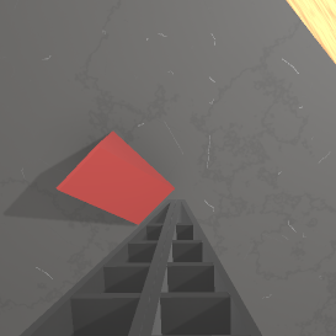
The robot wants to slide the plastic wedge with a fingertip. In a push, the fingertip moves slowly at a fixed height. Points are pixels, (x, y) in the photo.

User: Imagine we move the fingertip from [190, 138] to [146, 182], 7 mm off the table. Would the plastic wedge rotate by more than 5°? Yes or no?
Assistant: Yes
